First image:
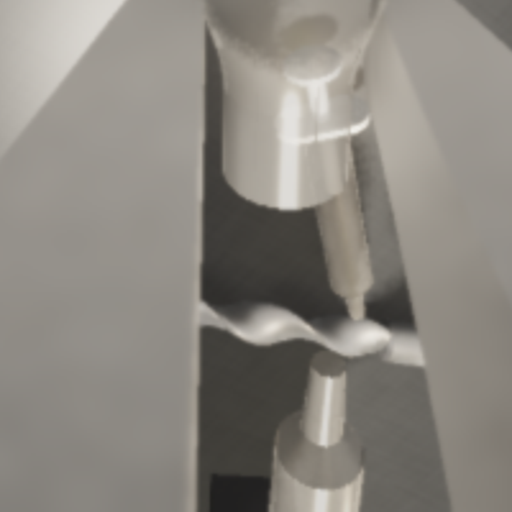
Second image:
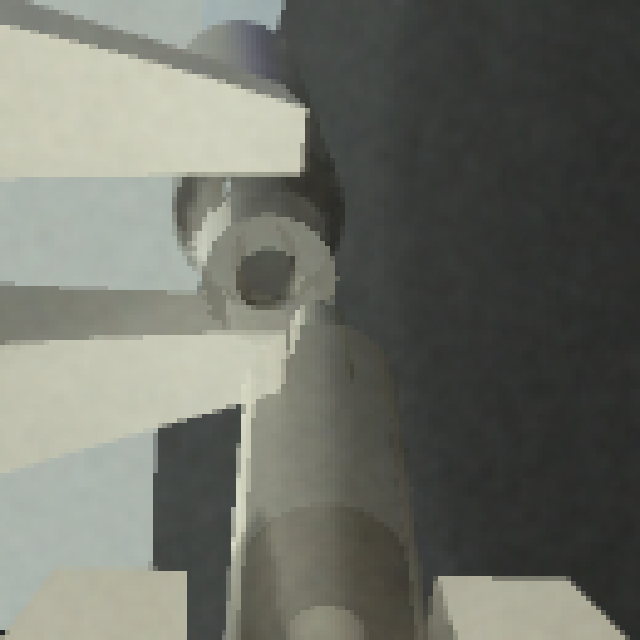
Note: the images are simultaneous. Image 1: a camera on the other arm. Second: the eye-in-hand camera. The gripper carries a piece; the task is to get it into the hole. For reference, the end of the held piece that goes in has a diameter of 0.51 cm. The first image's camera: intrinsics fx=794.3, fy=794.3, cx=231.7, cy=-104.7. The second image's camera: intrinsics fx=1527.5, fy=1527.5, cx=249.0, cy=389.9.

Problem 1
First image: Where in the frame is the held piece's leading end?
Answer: x=328, y=364
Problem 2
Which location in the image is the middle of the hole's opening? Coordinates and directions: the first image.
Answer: x=285, y=166
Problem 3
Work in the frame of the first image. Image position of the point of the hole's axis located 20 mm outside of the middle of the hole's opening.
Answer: x=279, y=319
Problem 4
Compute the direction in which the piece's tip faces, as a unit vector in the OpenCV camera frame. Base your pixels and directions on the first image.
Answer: [0.06, -0.97, -0.23]
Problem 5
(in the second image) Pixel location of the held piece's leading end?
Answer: x=318, y=325
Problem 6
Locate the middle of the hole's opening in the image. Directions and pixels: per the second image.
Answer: x=268, y=279
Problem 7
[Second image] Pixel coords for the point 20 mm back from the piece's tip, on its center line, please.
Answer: x=321, y=443
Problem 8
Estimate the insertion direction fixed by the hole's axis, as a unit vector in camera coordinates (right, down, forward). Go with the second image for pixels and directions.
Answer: [-0.04, -0.39, 0.92]
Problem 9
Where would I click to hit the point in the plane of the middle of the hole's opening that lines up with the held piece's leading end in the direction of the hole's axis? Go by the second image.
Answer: x=294, y=220
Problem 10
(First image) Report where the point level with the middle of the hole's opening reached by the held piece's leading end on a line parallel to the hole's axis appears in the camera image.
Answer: x=340, y=155
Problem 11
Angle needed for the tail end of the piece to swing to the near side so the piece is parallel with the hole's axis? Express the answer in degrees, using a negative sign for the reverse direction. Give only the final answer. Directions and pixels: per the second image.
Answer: 2
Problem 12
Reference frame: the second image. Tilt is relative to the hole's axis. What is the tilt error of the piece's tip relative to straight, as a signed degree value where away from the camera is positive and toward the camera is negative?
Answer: -2°
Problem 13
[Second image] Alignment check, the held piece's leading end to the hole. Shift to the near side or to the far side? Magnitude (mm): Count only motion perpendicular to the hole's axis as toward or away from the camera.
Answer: 5.4 mm to the far side
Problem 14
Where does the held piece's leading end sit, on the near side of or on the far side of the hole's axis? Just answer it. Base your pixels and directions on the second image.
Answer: near side
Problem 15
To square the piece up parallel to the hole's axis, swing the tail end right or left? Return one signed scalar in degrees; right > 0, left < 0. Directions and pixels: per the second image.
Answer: 4
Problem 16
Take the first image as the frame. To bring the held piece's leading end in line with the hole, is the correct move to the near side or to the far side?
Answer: near side
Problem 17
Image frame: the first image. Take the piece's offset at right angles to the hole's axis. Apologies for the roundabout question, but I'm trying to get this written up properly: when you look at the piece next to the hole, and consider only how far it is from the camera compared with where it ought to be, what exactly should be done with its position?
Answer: Move it closer to the camera
